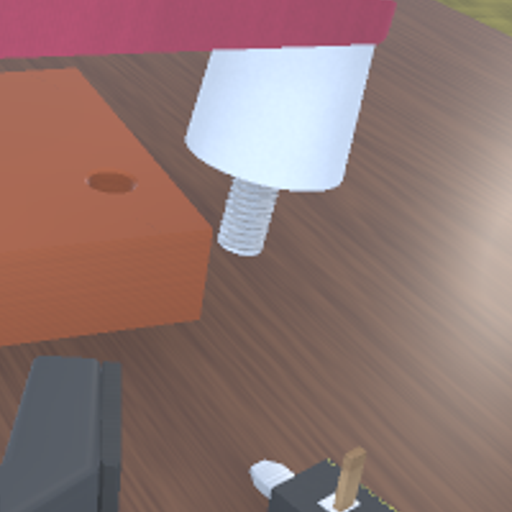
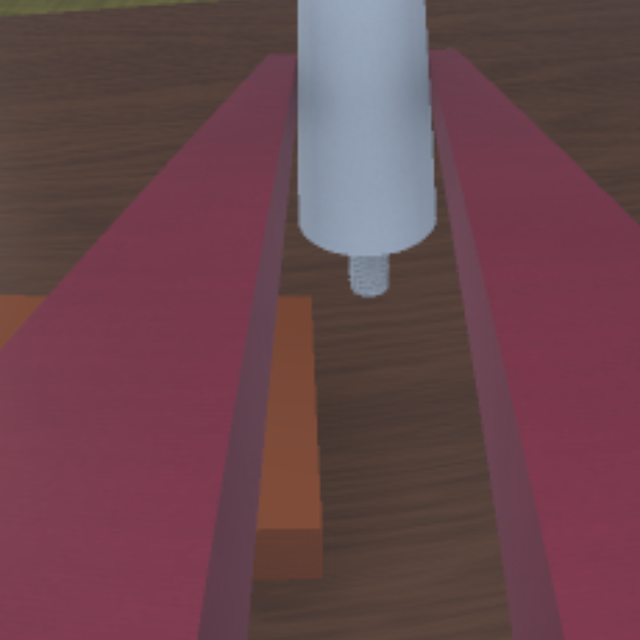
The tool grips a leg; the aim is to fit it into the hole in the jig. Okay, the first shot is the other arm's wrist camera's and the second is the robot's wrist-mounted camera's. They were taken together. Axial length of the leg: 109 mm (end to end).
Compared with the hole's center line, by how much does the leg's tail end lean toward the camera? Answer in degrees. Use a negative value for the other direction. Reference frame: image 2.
-8
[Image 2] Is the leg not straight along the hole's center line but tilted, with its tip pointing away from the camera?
no
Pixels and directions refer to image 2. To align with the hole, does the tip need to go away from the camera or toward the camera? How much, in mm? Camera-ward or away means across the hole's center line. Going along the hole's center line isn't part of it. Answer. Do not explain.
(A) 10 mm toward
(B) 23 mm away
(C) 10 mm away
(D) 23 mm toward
A
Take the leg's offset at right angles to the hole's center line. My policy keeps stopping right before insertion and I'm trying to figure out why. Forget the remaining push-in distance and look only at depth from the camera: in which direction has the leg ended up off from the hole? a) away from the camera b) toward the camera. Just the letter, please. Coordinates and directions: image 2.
a
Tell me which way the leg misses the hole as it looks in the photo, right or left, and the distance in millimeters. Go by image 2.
Right, 33 millimeters
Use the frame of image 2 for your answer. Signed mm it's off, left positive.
-33 mm
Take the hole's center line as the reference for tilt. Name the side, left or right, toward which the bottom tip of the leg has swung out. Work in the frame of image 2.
right
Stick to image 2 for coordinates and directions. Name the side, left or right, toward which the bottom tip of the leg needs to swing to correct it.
left
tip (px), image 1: (239,245)
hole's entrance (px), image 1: (111,180)
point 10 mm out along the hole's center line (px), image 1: (115,134)
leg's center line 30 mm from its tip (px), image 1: (284,81)
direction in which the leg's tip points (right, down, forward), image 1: [-0.18, 0.92, 0.35]
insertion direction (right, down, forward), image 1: [-0.06, 0.90, 0.43]
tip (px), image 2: (369,285)
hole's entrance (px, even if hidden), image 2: (205,340)
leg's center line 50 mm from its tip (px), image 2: (362,54)
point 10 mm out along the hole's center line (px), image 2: (199,306)
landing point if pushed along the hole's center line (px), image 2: (368,298)
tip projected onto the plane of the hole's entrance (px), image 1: (236,263)
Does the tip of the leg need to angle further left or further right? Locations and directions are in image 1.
Further right
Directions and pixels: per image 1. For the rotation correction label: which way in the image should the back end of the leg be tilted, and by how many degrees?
Left, 6°
